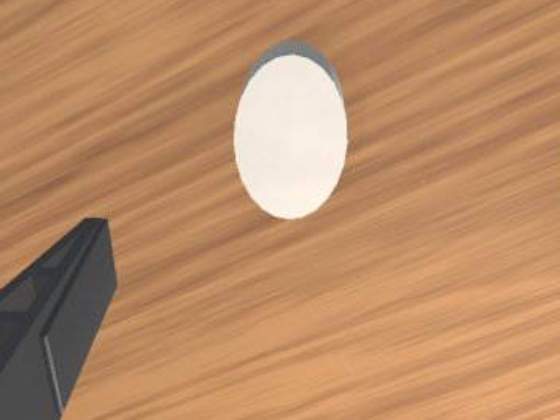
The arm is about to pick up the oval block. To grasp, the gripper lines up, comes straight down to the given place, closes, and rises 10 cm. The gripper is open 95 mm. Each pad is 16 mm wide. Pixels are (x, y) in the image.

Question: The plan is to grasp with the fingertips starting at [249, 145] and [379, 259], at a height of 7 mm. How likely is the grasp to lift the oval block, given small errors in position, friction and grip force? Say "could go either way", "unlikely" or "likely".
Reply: unlikely
